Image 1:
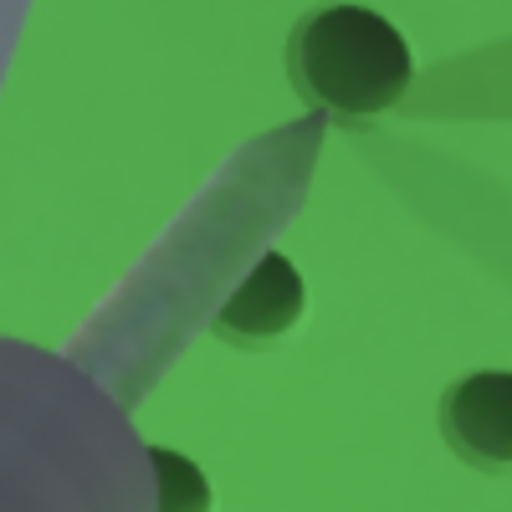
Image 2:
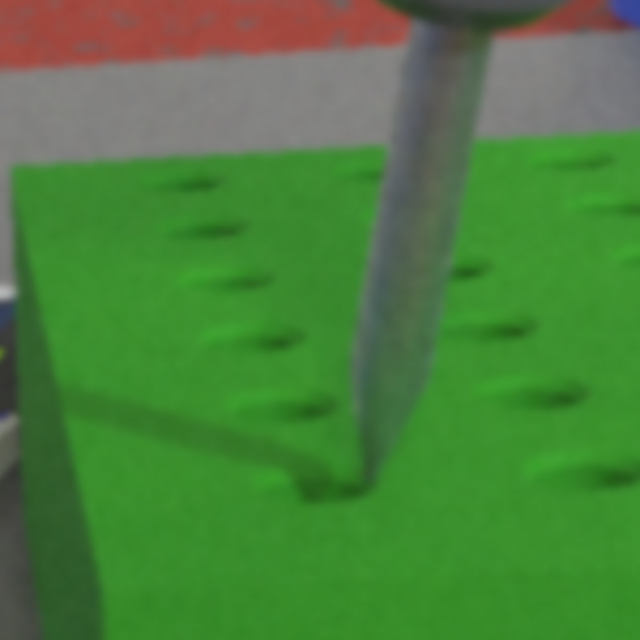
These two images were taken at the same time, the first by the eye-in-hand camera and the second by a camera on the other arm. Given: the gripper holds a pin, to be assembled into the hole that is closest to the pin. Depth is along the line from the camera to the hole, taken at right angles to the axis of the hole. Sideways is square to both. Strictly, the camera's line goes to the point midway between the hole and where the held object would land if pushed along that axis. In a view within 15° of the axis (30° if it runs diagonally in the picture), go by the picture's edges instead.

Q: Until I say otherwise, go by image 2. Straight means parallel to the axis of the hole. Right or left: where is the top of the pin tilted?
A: right

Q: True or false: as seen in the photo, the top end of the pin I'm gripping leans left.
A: False

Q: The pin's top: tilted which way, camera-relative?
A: Toward the camera.

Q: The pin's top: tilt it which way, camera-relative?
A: Away from the camera.

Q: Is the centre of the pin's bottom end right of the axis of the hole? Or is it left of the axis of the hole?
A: right

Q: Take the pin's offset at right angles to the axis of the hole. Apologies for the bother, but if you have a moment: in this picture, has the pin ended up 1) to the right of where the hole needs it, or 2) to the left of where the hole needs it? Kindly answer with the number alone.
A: 1

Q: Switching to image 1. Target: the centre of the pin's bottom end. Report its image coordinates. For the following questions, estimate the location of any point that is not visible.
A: [323, 113]

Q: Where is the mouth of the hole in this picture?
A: [353, 66]

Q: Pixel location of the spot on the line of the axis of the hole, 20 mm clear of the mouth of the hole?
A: [263, 244]

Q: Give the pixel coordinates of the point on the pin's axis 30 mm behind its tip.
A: [71, 410]

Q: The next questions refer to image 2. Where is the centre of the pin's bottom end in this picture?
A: [369, 479]

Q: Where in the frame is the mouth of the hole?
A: [314, 483]

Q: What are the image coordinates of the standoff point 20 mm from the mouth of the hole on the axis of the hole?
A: [310, 175]

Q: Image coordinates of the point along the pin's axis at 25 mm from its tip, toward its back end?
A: [437, 110]

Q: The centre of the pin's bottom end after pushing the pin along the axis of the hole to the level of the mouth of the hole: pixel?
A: [369, 482]

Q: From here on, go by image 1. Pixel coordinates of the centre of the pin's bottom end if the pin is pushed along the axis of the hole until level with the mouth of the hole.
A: [324, 111]

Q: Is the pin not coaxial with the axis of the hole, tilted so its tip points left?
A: no
